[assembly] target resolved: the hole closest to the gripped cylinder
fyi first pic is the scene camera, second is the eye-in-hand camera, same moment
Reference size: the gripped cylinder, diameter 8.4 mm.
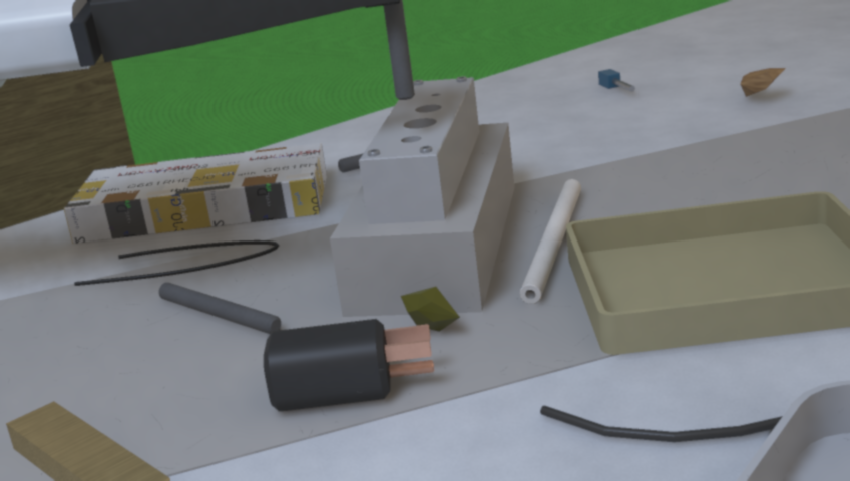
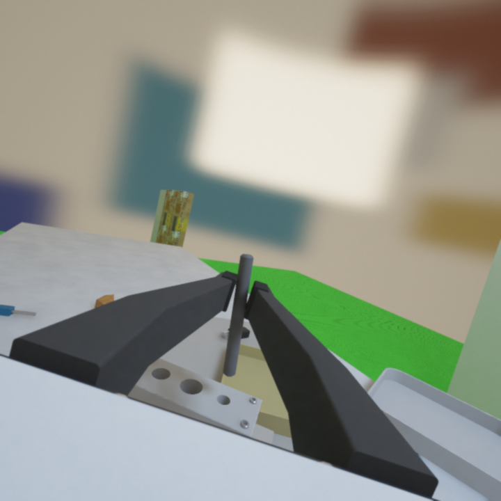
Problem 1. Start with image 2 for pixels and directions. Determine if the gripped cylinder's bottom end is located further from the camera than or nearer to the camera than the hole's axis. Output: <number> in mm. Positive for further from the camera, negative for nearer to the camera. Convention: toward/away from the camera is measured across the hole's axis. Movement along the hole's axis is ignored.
-0.1
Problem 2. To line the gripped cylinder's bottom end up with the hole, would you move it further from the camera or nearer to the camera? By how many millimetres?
0.1 mm further
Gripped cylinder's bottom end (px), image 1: (405, 99)
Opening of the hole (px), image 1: (411, 139)
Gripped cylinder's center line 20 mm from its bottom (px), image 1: (399, 52)
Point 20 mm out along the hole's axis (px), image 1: (405, 95)
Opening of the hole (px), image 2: (223, 399)
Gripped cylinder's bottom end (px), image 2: (229, 374)
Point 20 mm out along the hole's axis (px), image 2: (230, 371)
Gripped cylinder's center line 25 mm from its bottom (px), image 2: (234, 337)
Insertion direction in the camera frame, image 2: [-0.24, 0.97, 0.10]
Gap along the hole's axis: 18.2 mm
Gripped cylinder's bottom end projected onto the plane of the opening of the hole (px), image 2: (222, 399)
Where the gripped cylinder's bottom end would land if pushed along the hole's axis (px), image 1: (410, 139)
